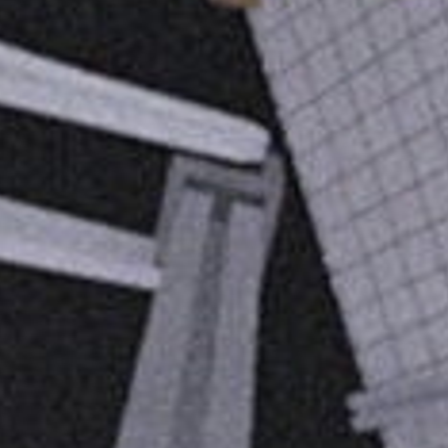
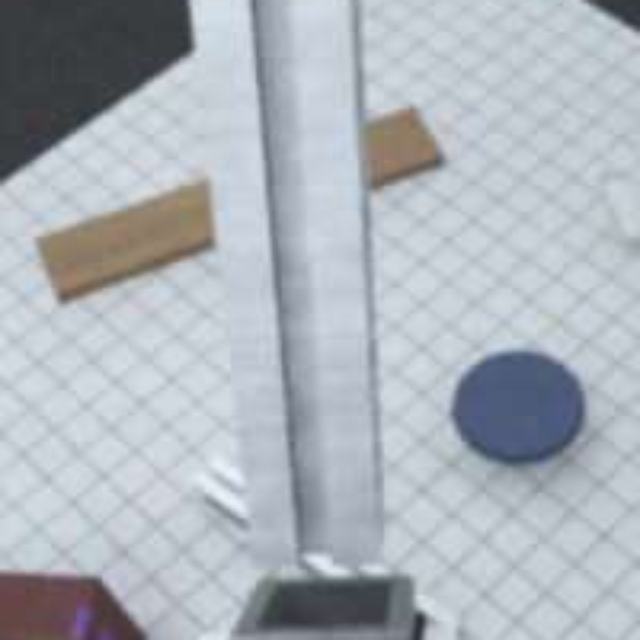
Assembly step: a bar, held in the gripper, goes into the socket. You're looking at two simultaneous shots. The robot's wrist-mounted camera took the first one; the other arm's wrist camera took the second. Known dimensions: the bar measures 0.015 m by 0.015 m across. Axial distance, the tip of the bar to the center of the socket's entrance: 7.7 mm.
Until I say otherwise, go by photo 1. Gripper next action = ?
It's lined up and straight, so guide it straight in.
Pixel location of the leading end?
(213, 237)
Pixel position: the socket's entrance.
(216, 225)
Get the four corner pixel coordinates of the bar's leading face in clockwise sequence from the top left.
(183, 188), (262, 209), (242, 284), (166, 264)
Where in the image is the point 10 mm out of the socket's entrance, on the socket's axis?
(214, 241)
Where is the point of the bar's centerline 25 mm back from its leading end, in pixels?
(206, 282)
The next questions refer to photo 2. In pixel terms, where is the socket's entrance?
(328, 603)
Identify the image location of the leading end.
(322, 546)
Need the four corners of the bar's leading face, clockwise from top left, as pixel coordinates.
(271, 529), (385, 527), (378, 565), (251, 567)
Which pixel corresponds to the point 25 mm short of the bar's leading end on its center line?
(306, 337)
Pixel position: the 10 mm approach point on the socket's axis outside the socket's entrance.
(321, 527)
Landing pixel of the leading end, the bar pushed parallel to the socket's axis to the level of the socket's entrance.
(327, 603)
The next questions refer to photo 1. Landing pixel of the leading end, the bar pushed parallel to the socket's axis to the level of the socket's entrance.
(215, 225)
